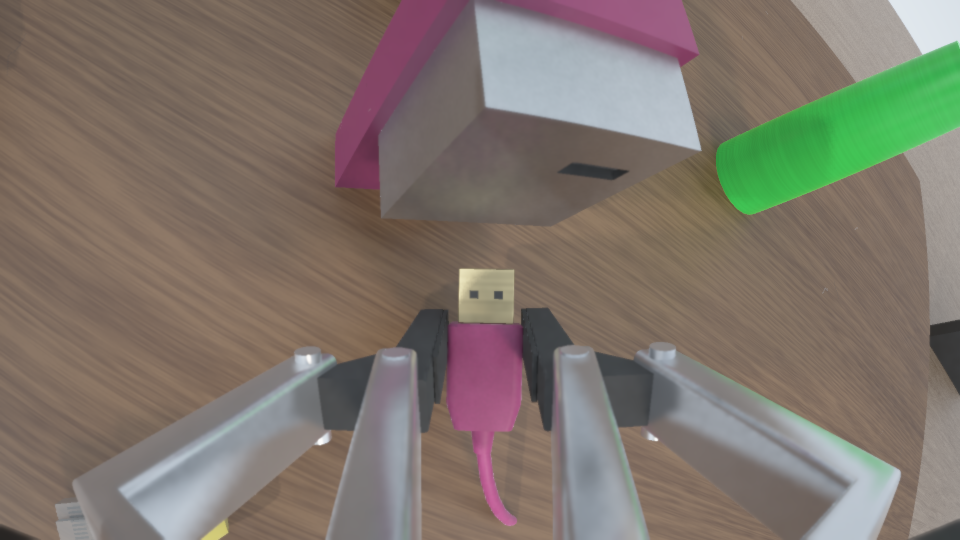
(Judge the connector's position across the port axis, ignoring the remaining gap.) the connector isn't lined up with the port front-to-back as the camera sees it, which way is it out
back, away from the camera
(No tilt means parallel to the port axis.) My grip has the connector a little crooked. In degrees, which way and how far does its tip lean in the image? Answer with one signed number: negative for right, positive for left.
-7°
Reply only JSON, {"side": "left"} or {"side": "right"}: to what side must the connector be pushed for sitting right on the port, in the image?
{"side": "right"}
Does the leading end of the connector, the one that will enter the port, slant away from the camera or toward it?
toward
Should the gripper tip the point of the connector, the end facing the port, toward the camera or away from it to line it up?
Away from it
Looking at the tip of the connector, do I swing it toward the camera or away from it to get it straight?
Away
